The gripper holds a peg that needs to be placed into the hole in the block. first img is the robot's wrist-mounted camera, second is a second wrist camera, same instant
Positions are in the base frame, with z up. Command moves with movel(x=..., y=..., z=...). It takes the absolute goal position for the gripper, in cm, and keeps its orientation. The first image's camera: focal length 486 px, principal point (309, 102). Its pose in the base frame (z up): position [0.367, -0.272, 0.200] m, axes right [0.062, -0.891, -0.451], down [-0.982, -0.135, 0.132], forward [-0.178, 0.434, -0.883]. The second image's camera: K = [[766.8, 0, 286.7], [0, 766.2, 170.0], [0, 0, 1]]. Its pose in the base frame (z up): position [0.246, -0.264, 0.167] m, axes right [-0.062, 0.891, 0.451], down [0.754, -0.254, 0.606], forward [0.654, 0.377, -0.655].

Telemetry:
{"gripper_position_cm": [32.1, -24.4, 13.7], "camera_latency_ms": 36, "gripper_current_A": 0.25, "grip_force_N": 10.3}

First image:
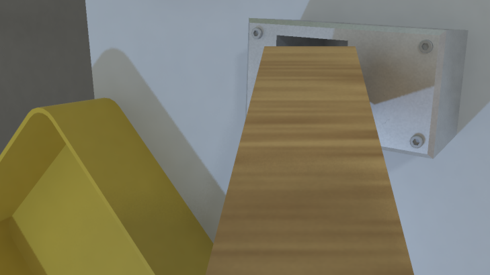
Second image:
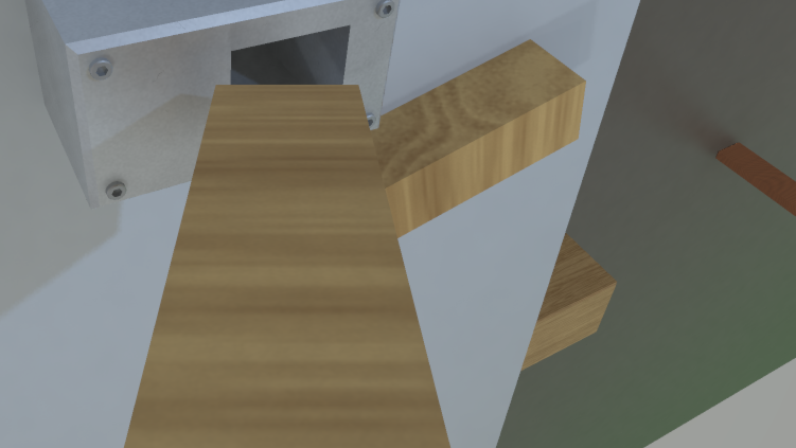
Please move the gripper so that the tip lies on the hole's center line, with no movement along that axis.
movel(x=32.2, y=-23.4, z=13.7)
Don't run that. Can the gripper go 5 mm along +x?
movel(x=32.6, y=-24.4, z=13.7)
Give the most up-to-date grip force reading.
10.3 N
